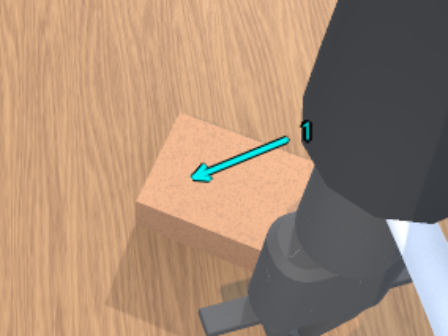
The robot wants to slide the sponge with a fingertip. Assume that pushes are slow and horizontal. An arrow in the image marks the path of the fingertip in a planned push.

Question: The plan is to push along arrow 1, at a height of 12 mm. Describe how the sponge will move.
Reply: It slides, and turns counterclockwise by about 30° (seen from above).
